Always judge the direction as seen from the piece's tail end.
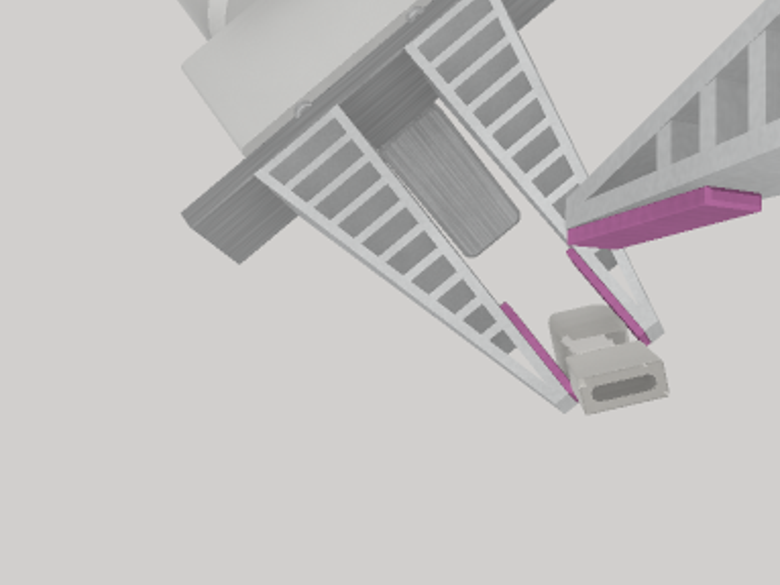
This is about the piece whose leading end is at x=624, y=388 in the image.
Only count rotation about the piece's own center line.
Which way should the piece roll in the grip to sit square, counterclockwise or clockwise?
clockwise
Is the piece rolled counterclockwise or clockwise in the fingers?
counterclockwise
